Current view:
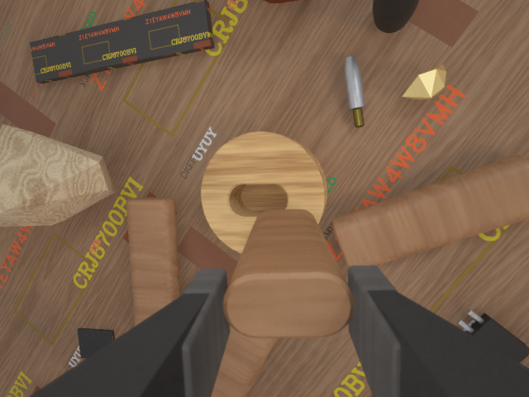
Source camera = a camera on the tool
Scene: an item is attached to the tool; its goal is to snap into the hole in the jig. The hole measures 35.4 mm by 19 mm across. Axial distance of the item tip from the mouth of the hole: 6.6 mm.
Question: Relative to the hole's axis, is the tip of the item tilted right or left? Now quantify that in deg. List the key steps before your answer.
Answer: Tip at [285, 225]
50 mm back along its center line: [286, 249]
If it were straight, that would be at [263, 247]
The difference has a component of 21.9 px right
At about 2.37 px/mm, that's 21.9 / 2.37 = 9.2 mm
Its back end leans asin(9.2 / 50) = 11° that way, so its tip points left
Final answer: Left, 11 deg
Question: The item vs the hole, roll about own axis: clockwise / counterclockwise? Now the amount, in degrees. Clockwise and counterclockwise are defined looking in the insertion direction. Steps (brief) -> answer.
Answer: Across its tip, its midline runs from [257, 225] to [313, 224]
Matched to the hole, that would run from [257, 225] to [313, 224]
So it's rolled about 0°
Final answer: 0 deg
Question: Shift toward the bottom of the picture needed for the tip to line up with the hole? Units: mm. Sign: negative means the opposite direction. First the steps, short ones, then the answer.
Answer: Tip at [285, 225], hole at [257, 200]
Gap along the axis ≈ 6.6 mm
Pushed straight in, it lands at [287, 222]
Its miss has a component of 21.2 px toward the bottom of the picture
Scale that way ≈ 1.72 px/mm
Offset = 21.2 / 1.72 = 12.3 mm
Final answer: -12.3
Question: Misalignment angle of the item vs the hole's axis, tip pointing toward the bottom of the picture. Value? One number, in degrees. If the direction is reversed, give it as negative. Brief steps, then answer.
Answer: Tip at [285, 225]
50 mm back along its center line: [286, 249]
If it were straight, that would be at [263, 247]
The difference has a component of 1.4 px toward the bottom of the picture
At about 2.36 px/mm, that's 1.4 / 2.36 = 0.6 mm
Its back end leans asin(0.6 / 50) = 1° that way, so its tip points toward the top of the picture
Final answer: -1
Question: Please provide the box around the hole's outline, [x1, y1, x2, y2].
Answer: [228, 184, 287, 216]
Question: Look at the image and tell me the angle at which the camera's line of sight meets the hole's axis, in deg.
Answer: 16 deg
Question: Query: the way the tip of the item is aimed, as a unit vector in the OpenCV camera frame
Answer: [0.05, -0.13, 0.99]
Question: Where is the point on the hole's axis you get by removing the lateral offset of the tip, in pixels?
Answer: [254, 202]
